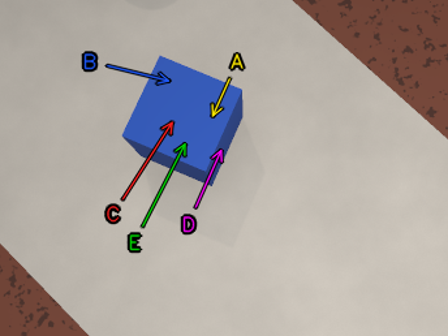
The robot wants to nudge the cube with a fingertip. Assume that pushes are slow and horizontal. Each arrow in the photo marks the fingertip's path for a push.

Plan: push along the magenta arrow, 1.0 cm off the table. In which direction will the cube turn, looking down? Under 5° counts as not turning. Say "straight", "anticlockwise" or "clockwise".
anticlockwise
